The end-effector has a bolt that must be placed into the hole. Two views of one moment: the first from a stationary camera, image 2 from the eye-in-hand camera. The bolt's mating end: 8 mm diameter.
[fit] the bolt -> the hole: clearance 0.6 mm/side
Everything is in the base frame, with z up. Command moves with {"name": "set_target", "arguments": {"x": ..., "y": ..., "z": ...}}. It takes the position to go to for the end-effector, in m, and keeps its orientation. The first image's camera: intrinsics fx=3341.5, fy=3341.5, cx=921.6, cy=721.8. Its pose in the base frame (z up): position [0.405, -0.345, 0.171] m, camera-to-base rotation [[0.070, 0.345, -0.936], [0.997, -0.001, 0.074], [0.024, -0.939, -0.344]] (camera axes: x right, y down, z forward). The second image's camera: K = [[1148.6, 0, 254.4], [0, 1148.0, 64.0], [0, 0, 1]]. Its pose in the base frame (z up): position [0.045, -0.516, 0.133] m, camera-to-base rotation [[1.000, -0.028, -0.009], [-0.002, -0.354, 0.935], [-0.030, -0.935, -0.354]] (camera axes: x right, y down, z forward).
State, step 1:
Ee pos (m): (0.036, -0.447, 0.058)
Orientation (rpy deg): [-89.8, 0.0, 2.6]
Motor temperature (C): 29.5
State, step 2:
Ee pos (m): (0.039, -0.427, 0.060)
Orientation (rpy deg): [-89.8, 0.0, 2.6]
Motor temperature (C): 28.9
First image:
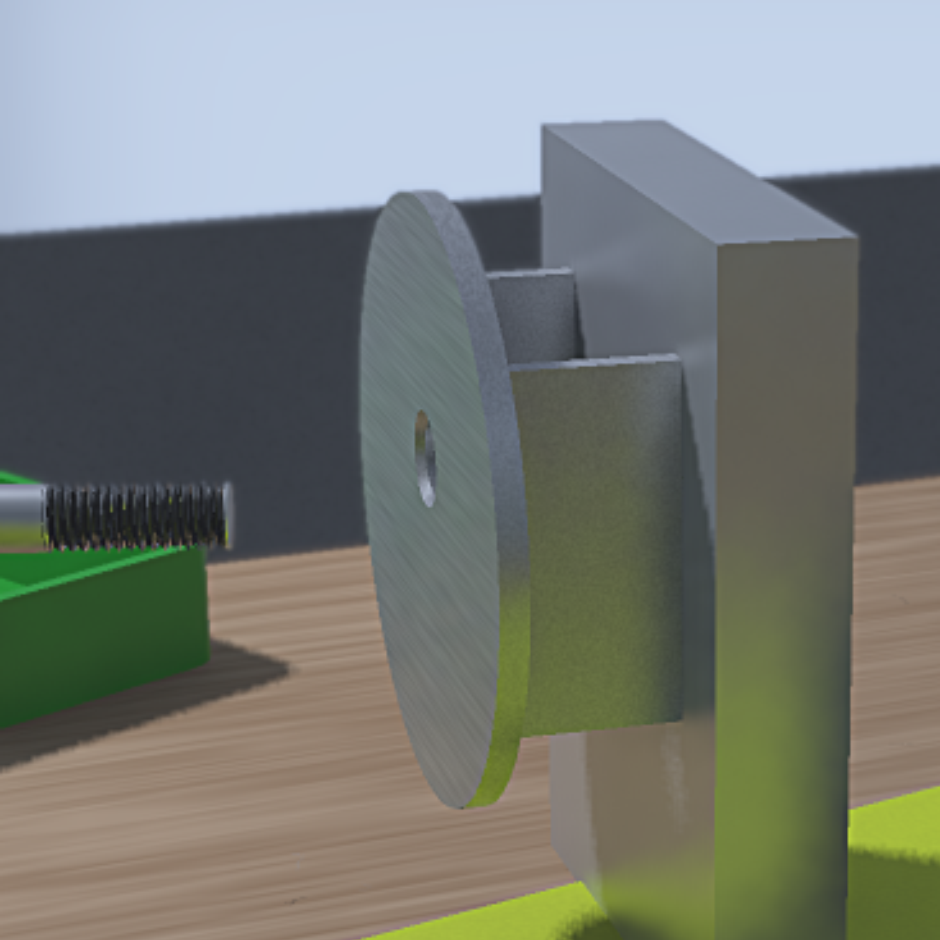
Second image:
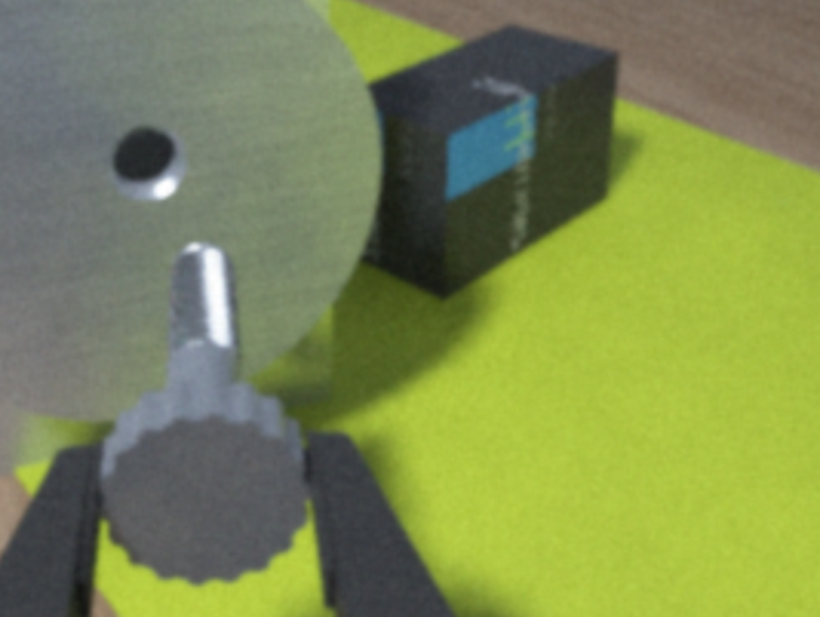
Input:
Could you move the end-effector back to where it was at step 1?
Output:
{"name": "set_target", "arguments": {"x": 0.036, "y": -0.447, "z": 0.058}}
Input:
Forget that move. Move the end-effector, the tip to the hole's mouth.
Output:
{"name": "set_target", "arguments": {"x": 0.031, "y": -0.406, "z": 0.064}}
